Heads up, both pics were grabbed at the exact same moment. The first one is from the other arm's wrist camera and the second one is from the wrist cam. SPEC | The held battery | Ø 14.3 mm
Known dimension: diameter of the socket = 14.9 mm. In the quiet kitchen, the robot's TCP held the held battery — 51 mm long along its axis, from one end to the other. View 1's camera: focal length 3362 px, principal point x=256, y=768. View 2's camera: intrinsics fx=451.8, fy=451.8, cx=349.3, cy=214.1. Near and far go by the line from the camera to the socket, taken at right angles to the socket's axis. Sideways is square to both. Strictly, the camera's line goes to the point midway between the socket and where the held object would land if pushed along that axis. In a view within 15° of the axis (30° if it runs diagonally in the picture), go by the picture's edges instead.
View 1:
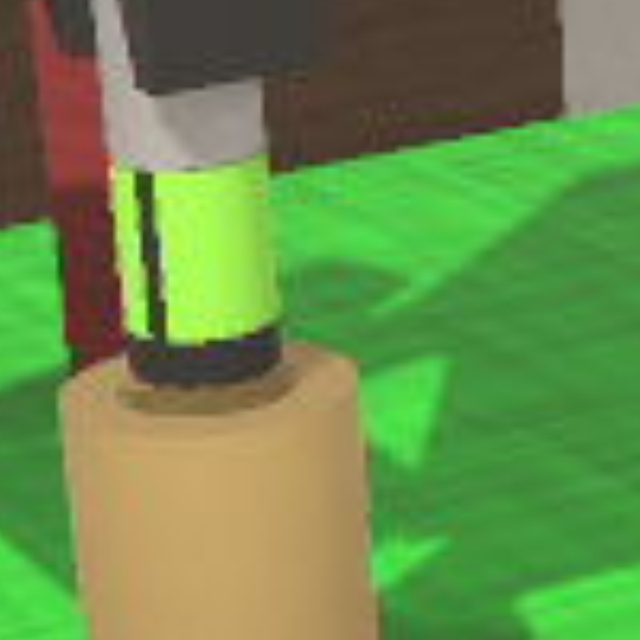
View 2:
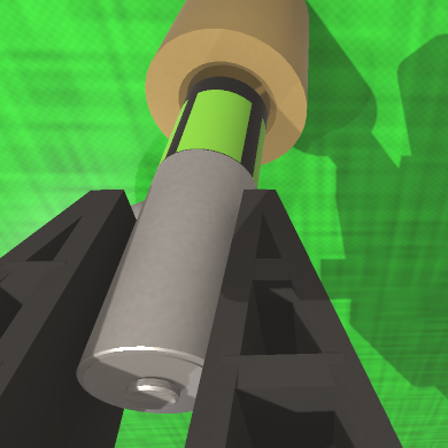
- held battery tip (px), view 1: x=205, y=366
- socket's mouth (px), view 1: x=207, y=386
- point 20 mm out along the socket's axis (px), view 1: x=189, y=177
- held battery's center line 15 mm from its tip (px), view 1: x=191, y=209
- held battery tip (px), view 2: x=227, y=112
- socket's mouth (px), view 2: x=228, y=106
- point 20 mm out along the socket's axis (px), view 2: x=209, y=178
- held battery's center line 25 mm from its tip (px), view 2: x=201, y=210
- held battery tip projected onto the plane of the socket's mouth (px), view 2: x=228, y=106
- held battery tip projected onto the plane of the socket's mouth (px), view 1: x=207, y=386
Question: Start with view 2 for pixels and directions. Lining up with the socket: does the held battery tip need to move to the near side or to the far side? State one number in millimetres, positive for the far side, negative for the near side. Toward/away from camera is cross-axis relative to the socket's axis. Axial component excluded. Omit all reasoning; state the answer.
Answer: 0.0
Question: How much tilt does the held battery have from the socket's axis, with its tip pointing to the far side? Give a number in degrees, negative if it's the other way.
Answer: 0
